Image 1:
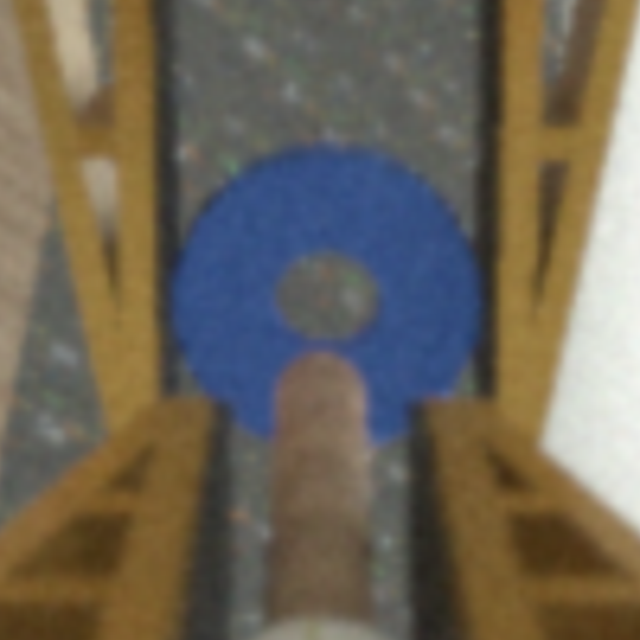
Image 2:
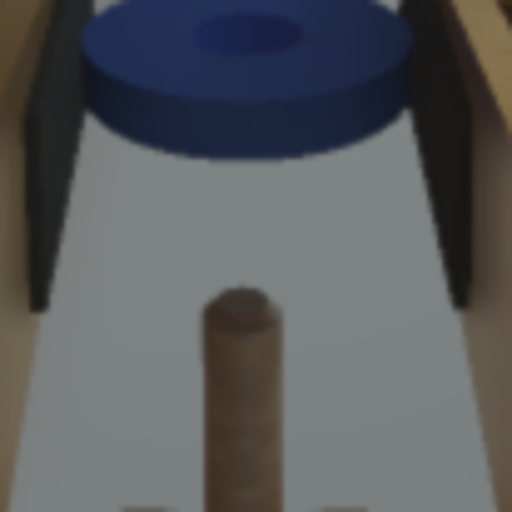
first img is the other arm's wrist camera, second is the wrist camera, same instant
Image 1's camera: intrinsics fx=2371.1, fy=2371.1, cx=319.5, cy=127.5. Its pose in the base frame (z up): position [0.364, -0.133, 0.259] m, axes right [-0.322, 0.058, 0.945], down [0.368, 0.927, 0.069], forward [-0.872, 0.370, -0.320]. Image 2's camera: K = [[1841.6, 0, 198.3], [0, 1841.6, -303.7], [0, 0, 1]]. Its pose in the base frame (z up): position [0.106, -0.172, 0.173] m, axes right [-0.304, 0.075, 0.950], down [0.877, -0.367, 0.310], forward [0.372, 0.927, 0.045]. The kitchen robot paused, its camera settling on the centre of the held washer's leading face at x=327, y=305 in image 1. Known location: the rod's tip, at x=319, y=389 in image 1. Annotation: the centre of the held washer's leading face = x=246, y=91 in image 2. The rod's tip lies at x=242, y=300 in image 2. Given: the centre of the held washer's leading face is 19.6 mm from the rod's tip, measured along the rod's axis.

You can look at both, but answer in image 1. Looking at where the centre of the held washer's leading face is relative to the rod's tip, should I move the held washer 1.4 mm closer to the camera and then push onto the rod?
Not yet. That move goes the wrong way. Move the held washer 1.4 mm farther from the camera. Then slide it straight on.
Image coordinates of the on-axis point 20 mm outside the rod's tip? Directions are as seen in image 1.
x=319, y=319
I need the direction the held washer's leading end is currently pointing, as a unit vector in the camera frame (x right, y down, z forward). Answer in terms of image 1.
[0.00, 0.20, -0.98]
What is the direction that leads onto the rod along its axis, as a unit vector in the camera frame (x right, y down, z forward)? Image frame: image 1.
[0.00, 0.20, -0.98]
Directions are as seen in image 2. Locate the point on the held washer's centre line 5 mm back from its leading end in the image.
x=246, y=34
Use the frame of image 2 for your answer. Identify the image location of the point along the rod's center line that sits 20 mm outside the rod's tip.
x=239, y=79
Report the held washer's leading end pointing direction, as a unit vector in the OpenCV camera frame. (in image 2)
[0.02, 0.98, 0.19]
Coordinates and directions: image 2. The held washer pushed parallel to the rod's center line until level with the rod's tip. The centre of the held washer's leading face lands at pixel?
x=249, y=308
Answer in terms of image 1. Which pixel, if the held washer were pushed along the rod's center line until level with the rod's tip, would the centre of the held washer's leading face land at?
x=327, y=372
